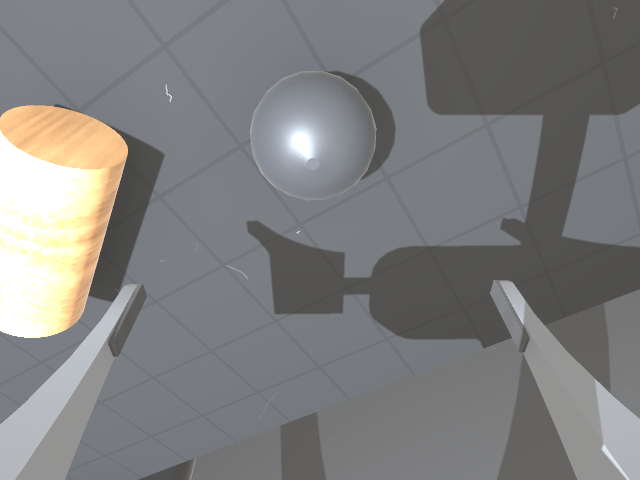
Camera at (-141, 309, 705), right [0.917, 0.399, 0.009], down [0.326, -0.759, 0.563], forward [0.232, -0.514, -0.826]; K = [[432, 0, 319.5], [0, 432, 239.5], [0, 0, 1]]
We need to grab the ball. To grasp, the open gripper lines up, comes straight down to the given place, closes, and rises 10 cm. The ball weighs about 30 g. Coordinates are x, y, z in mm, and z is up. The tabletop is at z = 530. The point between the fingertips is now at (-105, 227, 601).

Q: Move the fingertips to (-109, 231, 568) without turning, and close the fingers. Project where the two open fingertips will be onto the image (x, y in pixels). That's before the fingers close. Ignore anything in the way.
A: (166, 218) and (458, 216)

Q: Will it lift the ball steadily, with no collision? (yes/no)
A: no

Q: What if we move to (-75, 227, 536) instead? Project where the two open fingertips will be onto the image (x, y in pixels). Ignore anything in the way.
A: (258, 214) and (497, 212)

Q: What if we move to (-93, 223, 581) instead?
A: (194, 269) and (493, 266)

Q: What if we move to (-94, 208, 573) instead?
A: (185, 284) and (459, 281)

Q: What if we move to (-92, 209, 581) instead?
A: (187, 297) and (471, 294)
